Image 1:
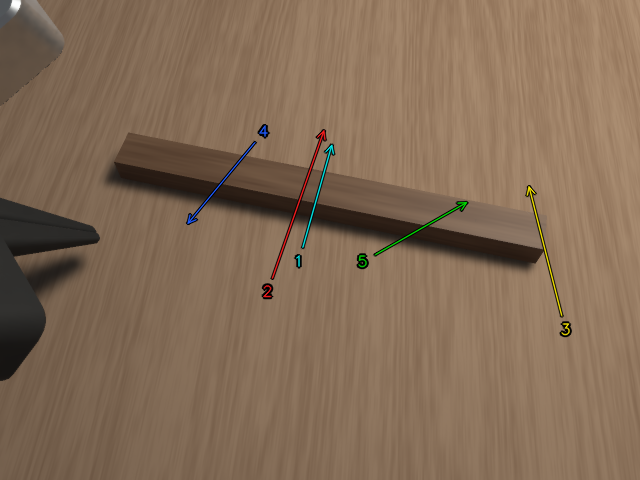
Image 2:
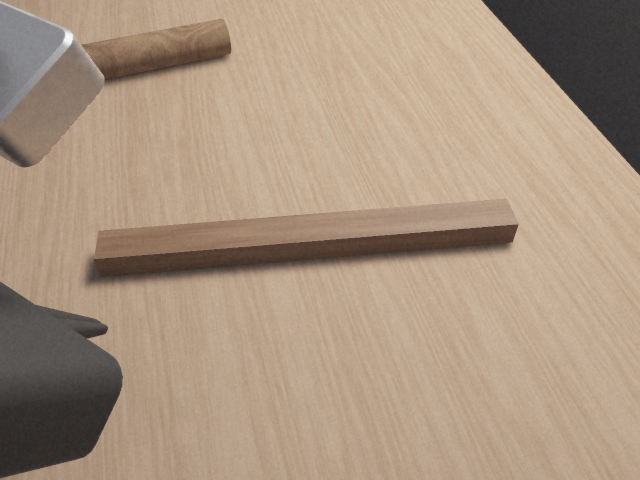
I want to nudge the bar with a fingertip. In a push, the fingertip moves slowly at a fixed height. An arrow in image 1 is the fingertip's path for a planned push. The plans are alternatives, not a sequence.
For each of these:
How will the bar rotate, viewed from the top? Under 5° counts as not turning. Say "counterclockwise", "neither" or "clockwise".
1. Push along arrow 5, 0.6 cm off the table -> counterclockwise
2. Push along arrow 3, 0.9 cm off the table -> counterclockwise
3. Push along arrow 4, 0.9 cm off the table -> counterclockwise
